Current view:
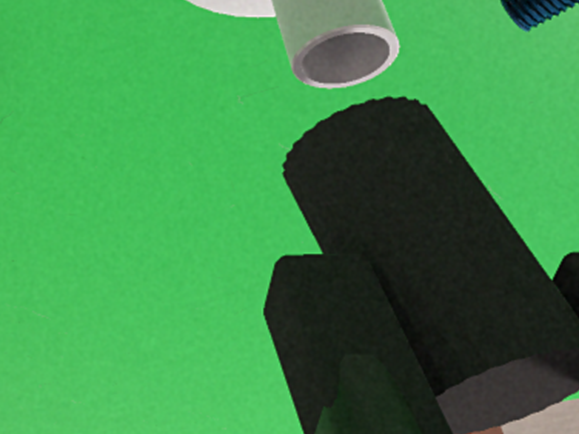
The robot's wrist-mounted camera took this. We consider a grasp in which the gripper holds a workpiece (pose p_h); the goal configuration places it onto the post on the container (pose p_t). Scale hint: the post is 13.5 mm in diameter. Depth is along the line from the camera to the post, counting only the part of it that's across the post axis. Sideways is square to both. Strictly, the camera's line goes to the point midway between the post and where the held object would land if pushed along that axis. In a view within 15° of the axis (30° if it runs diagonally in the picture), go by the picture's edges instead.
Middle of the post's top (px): (345, 59)
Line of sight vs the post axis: 56°

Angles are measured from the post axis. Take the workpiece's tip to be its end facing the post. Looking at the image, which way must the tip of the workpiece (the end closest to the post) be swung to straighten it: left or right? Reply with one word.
right
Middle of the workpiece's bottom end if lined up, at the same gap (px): (369, 128)

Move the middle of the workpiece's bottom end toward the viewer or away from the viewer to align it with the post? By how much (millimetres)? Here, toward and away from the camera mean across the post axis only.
Toward, 4.1 mm

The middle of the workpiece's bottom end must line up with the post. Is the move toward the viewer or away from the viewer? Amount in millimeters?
Toward, 4.1 mm
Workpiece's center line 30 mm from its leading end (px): (496, 377)

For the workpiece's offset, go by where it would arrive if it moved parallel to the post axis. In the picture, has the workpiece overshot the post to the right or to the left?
It has overshot to the left.

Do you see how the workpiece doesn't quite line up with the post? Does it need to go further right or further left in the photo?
It needs to go further right.
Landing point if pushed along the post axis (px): (334, 79)
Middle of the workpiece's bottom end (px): (357, 147)
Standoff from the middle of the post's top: 10.7 mm
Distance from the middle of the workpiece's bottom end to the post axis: 4.6 mm
